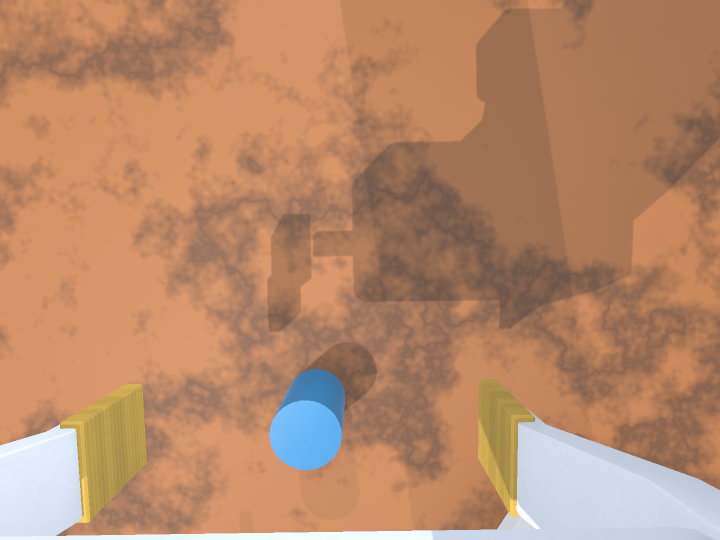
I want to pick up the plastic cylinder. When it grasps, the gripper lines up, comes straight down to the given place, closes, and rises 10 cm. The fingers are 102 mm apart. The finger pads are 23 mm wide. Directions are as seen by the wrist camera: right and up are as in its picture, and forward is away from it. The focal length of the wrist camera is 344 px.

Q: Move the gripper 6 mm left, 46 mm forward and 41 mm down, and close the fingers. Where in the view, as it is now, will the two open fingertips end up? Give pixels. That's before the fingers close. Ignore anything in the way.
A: [197, 469] and [428, 466]

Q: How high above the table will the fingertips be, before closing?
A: 21 mm

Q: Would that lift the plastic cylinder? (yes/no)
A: no
